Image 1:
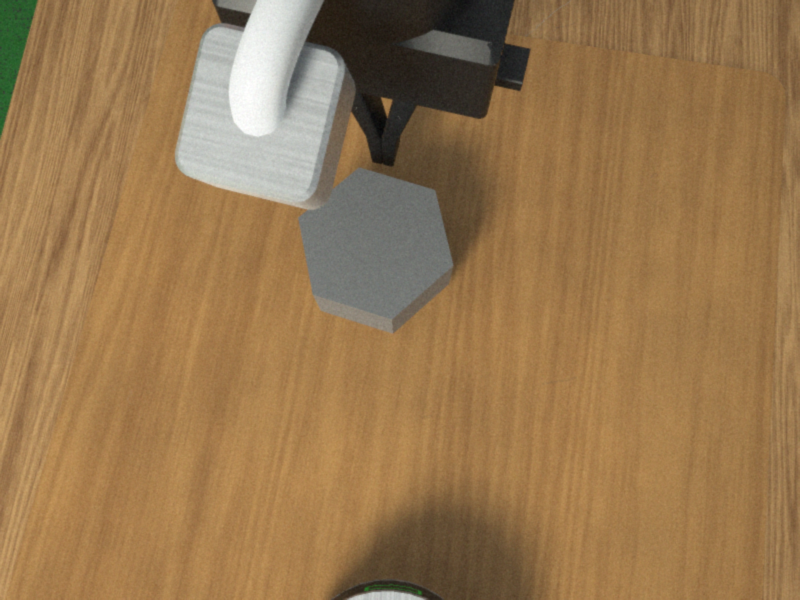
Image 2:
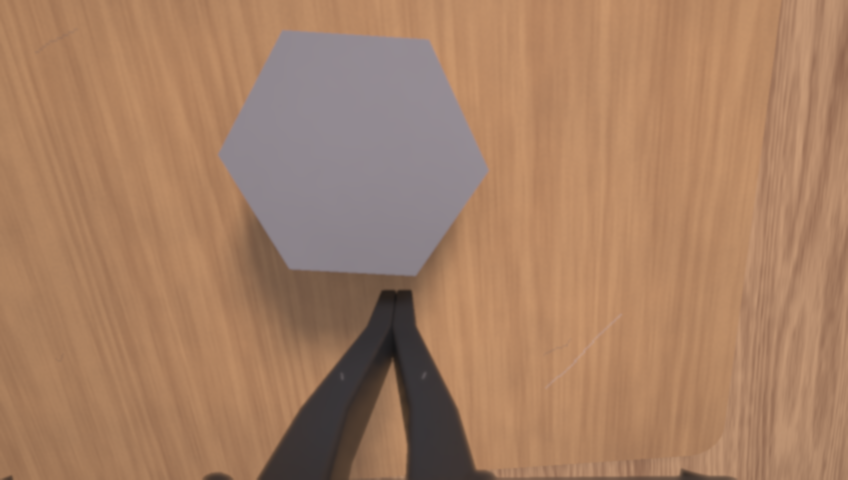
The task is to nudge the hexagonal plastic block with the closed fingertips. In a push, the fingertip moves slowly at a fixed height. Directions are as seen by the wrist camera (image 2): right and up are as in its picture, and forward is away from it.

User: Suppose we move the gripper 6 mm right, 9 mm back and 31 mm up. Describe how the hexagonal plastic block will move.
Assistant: It slides, and turns counterclockwise by about 15° (seen from above).
